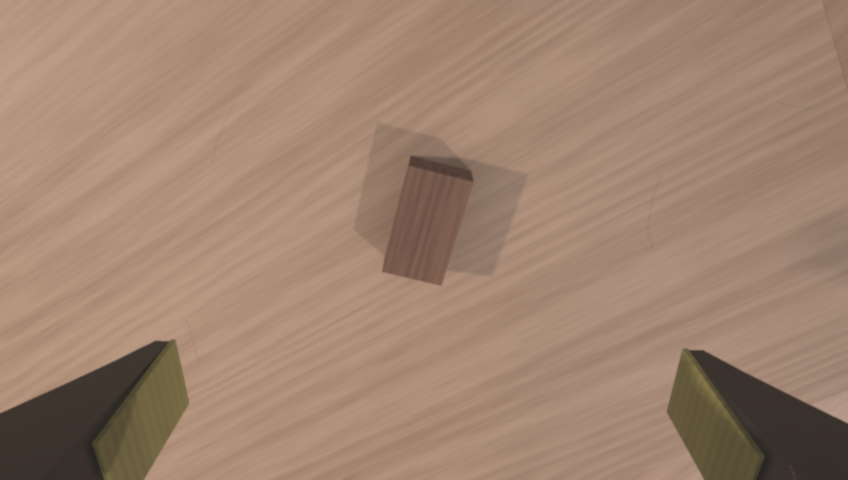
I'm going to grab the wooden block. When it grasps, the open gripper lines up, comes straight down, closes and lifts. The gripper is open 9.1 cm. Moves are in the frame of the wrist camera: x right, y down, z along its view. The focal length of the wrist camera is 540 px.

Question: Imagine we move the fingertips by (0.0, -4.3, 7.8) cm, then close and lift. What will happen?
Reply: It's held firmly, and lifts cleanly.

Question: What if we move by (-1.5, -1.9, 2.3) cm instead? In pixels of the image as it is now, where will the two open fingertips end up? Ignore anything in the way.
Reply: (160, 264) and (559, 270)

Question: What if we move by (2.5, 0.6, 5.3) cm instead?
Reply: (355, 346) and (676, 352)

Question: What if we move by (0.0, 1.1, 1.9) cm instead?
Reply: (220, 400) and (634, 408)
